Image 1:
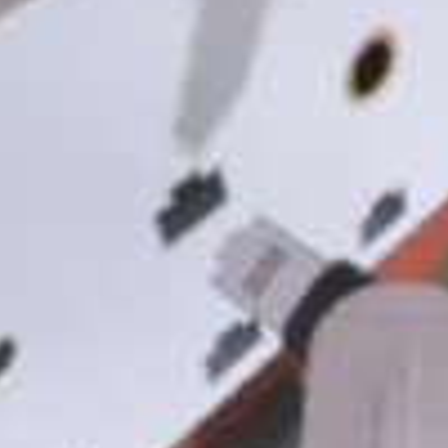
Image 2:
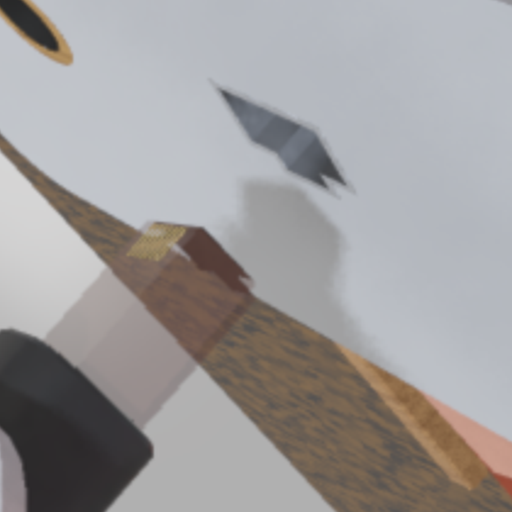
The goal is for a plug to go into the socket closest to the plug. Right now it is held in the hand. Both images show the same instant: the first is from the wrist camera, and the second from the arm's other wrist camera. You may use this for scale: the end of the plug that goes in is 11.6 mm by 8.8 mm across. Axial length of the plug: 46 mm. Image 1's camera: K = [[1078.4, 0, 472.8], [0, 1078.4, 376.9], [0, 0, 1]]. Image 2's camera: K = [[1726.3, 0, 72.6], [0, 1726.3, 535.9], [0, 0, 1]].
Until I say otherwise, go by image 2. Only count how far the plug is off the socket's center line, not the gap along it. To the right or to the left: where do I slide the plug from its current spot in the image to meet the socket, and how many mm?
To the left, 1.2 mm
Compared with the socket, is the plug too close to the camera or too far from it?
Too close
